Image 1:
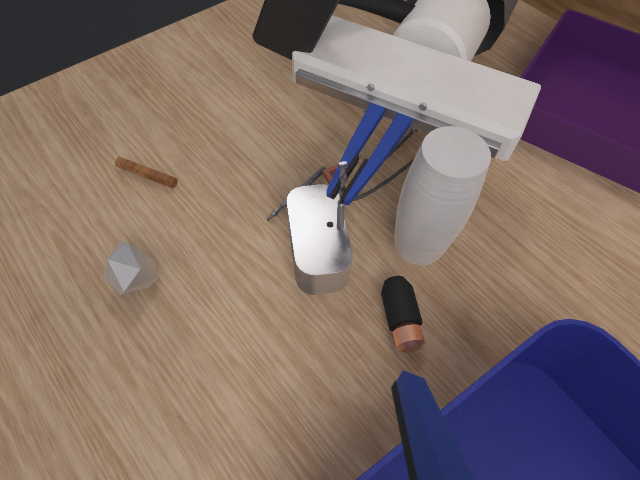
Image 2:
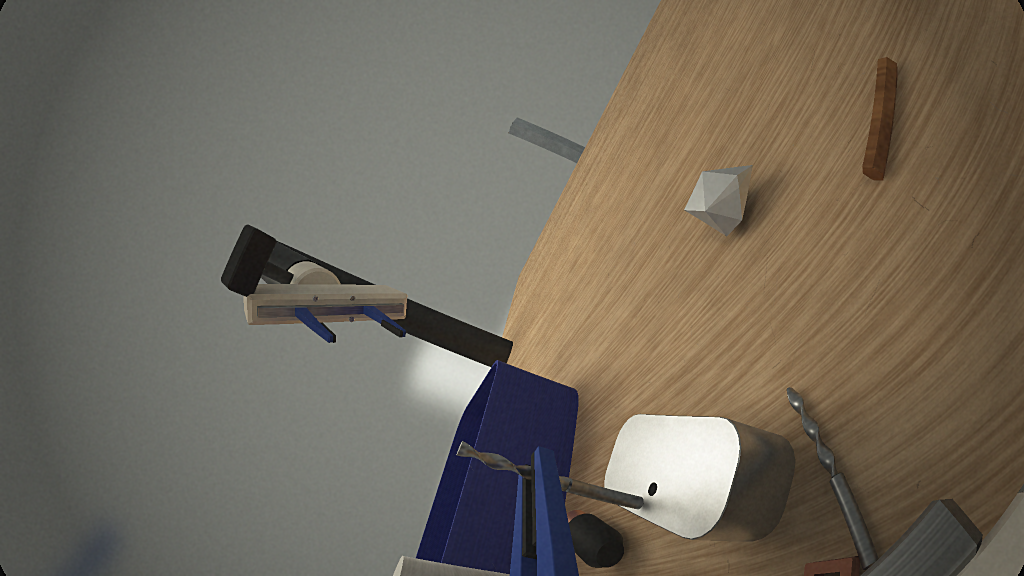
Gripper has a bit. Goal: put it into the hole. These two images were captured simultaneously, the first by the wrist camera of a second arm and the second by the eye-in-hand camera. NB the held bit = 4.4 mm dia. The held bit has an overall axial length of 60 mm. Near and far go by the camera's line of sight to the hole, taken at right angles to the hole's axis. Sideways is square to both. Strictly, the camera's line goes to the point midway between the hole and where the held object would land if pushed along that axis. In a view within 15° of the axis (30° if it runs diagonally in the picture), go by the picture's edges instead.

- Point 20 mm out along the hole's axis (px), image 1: x=331, y=205
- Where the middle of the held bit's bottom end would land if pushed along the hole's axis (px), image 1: x=340, y=228
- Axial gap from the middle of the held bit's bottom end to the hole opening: 0.2 mm
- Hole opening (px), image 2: x=652, y=489
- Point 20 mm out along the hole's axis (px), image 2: x=599, y=477
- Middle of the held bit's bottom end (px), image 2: x=640, y=503
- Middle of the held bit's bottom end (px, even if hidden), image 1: x=340, y=228
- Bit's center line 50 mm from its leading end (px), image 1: x=342, y=176
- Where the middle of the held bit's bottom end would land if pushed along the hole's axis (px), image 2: x=640, y=503
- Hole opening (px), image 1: x=329, y=224
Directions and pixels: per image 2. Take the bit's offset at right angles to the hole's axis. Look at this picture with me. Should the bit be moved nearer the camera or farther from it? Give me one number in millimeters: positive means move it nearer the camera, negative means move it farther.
+4.3 mm
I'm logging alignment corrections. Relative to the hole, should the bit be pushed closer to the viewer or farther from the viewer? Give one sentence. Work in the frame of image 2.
It should be pushed closer to the viewer.
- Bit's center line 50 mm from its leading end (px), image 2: x=494, y=461
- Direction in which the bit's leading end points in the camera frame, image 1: [0.01, 0.52, 0.86]
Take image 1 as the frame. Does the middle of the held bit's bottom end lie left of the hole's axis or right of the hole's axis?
Right
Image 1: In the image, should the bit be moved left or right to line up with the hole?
Left
